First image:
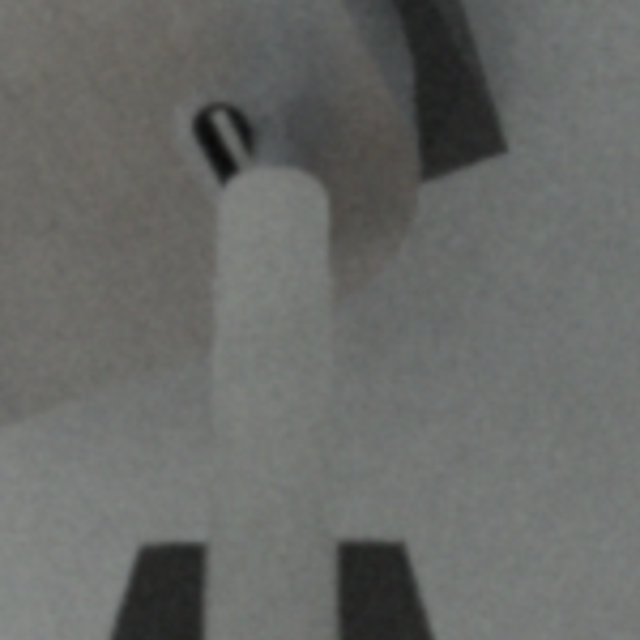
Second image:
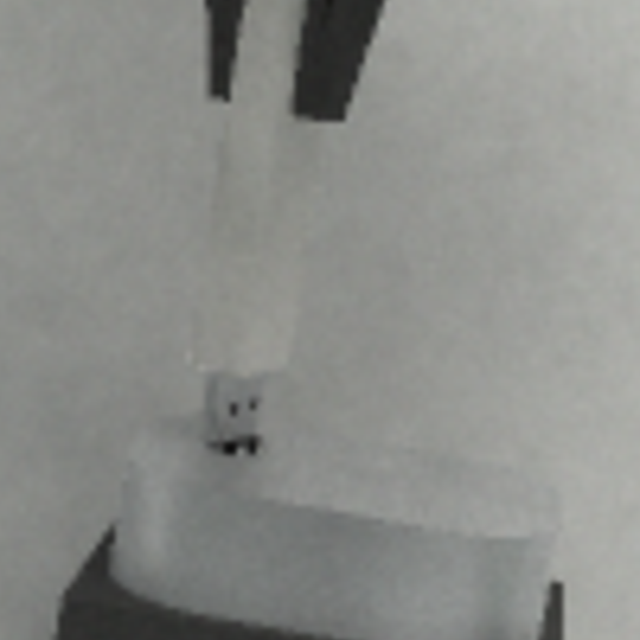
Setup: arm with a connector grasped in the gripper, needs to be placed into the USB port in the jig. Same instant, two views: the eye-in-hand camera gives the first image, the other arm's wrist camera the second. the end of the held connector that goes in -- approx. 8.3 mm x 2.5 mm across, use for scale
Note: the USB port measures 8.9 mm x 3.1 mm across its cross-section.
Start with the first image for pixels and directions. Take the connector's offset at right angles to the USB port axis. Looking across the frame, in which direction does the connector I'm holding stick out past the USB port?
To the right.
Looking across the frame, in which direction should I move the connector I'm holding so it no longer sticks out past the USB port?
To the left.
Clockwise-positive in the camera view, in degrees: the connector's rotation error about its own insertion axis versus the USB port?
23.6°
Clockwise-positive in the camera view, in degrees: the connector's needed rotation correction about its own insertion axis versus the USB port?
-23.6°
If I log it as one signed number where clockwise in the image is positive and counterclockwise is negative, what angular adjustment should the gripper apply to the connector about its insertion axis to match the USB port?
-23.6°
